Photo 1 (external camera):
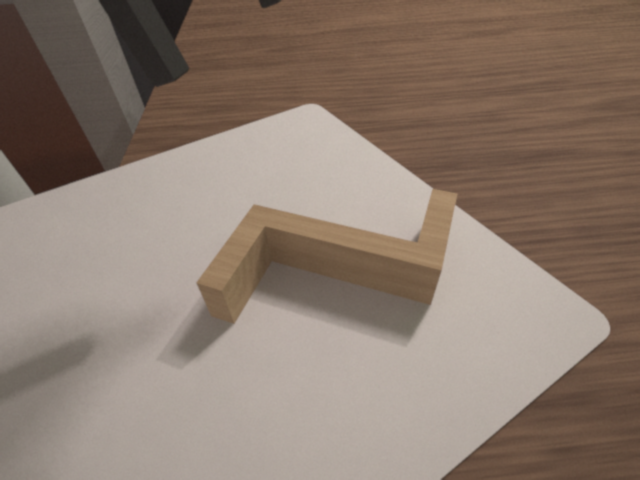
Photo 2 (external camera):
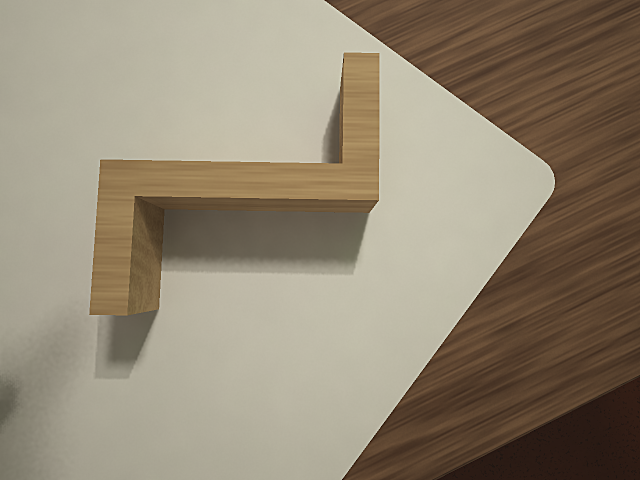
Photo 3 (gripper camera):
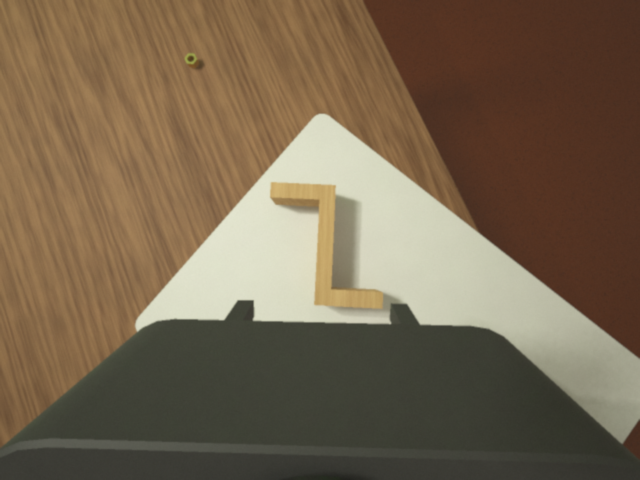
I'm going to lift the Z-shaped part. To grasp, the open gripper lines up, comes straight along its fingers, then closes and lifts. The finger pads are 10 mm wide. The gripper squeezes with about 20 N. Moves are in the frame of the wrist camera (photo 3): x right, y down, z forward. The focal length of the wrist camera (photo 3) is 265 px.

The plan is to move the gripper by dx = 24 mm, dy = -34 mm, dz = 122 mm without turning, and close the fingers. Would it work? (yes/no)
yes

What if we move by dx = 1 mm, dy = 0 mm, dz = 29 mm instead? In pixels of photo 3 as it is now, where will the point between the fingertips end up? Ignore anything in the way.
(323, 298)

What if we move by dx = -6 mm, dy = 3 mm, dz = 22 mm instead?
(312, 304)

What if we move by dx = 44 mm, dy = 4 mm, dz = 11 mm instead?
(392, 311)

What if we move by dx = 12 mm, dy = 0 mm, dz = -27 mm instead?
(346, 325)

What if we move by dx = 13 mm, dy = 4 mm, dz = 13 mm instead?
(342, 310)

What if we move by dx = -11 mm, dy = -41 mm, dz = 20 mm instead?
(304, 238)

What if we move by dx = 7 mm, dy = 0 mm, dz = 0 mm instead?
(333, 309)

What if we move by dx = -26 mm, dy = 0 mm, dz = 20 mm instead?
(281, 301)
